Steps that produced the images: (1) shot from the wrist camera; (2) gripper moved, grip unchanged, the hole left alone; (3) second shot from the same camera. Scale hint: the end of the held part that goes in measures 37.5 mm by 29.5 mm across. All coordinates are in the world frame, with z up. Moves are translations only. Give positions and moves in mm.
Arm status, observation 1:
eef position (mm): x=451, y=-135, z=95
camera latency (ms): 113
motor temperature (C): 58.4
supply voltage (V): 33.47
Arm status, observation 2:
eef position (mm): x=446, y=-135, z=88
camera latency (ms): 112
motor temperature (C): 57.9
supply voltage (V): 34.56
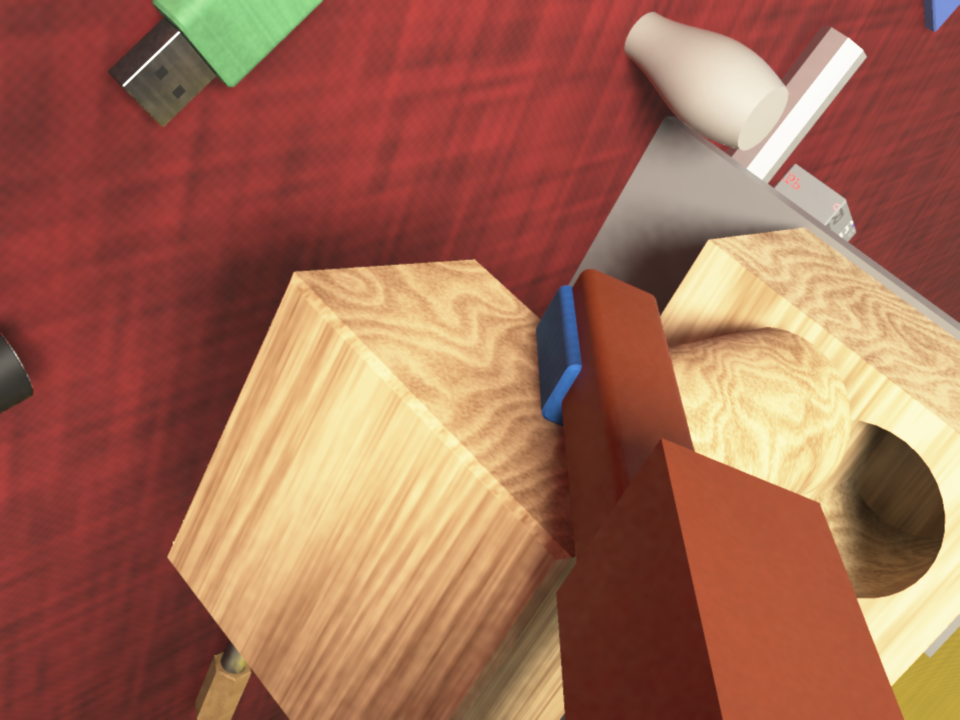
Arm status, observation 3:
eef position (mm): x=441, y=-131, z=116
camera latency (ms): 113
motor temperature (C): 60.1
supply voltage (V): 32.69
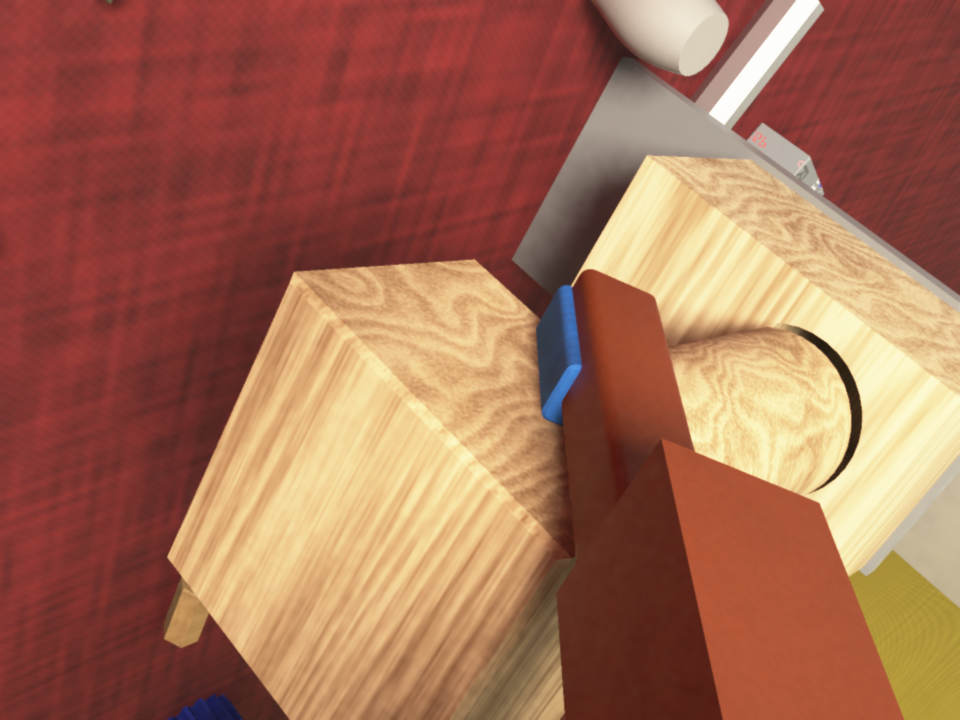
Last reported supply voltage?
32.69 V
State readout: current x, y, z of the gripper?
x=441, y=-131, z=116
